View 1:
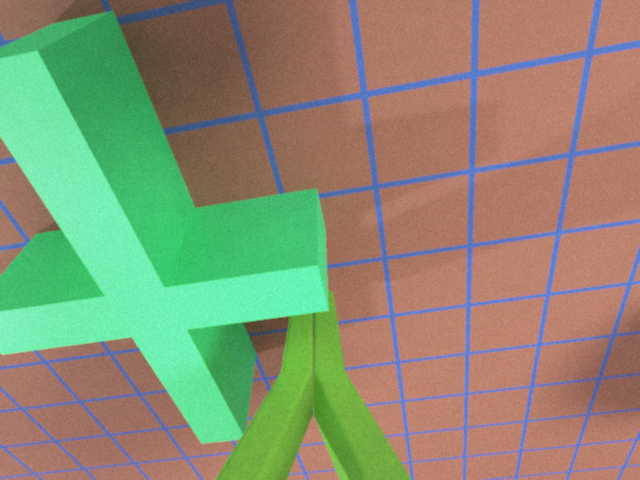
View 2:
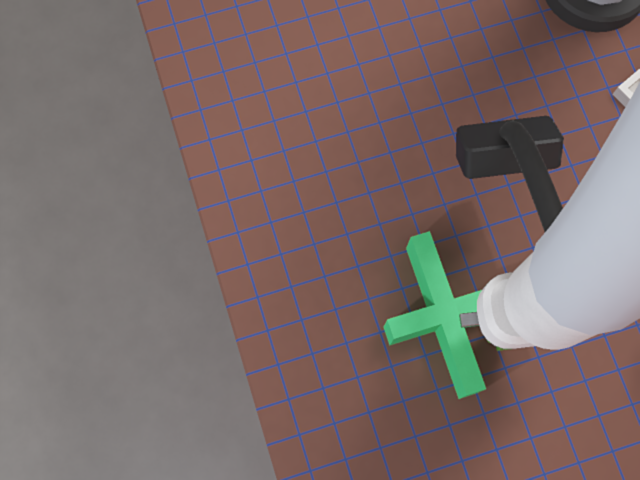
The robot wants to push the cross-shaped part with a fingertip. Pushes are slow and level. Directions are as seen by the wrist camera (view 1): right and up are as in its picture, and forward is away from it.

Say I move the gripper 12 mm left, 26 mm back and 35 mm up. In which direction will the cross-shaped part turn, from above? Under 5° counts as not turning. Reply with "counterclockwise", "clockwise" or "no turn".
counterclockwise

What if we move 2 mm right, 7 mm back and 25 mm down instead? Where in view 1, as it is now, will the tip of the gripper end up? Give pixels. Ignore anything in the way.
[318, 406]
